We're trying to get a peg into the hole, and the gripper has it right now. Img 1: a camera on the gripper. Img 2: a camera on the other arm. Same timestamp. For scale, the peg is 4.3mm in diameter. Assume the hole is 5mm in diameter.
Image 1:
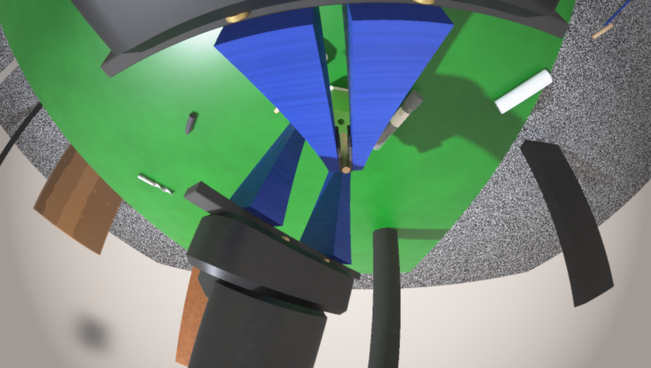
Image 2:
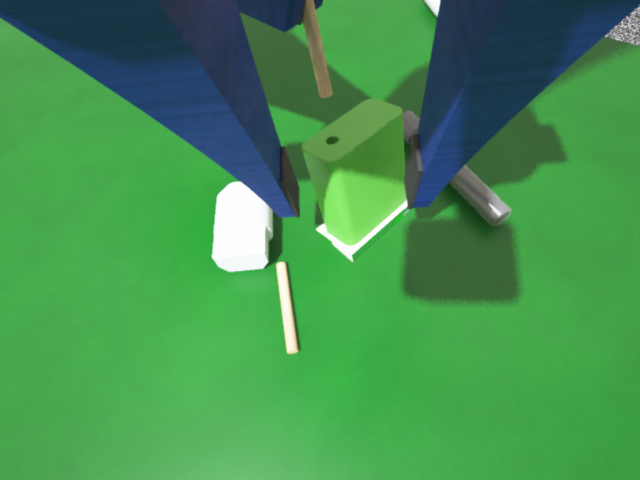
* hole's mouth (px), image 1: (341, 122)
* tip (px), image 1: (343, 135)
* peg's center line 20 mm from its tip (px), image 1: (344, 151)
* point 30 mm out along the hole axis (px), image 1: (342, 143)
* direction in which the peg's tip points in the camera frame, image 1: [0.02, -0.66, 0.75]
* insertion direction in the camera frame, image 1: [0.02, -0.66, 0.75]
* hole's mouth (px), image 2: (332, 140)
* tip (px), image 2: (326, 94)
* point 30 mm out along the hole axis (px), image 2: (314, 60)
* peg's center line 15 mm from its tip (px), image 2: (316, 49)
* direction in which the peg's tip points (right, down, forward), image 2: [0.21, 0.65, 0.73]
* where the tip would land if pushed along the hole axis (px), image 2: (335, 139)
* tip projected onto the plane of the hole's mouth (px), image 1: (342, 123)
